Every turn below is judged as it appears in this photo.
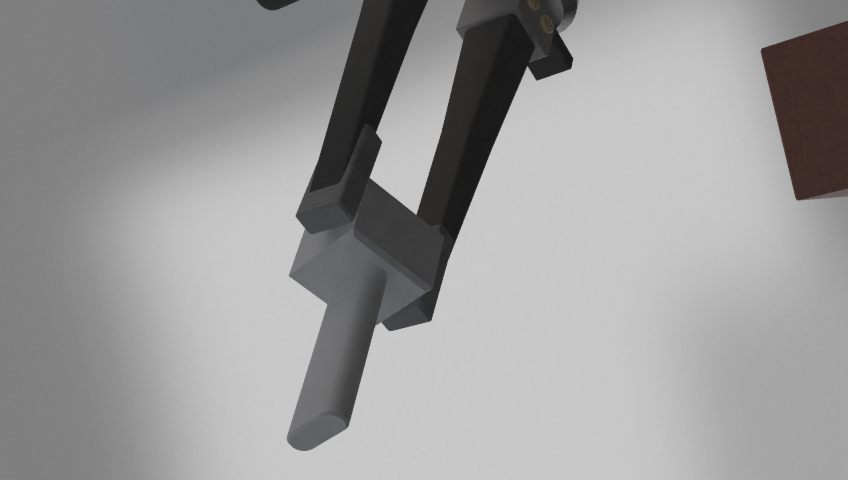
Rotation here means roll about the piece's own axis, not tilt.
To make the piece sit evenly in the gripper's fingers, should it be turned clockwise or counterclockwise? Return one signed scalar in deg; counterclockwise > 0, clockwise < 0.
-16.8
